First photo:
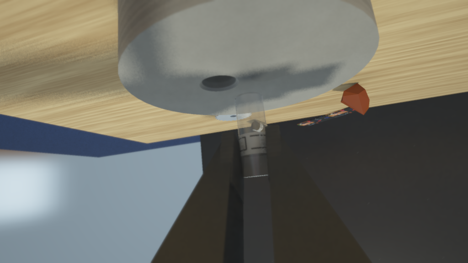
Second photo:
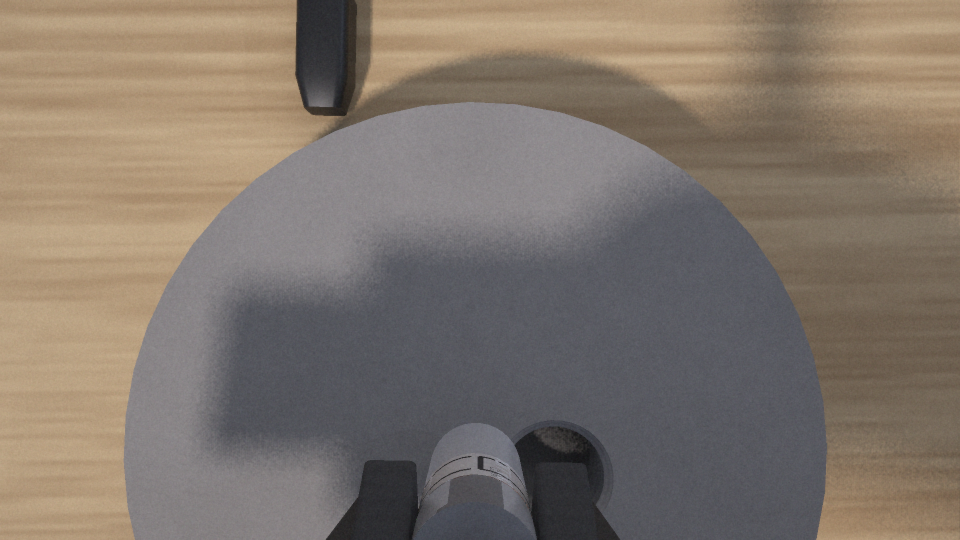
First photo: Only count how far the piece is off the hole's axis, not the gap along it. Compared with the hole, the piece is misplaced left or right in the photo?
Right
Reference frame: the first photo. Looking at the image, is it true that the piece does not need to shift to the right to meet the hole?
Yes
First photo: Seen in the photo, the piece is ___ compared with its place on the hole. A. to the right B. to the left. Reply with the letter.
A
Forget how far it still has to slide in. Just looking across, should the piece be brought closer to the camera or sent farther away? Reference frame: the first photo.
closer
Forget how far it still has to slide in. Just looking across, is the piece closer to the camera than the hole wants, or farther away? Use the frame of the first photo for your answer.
farther away
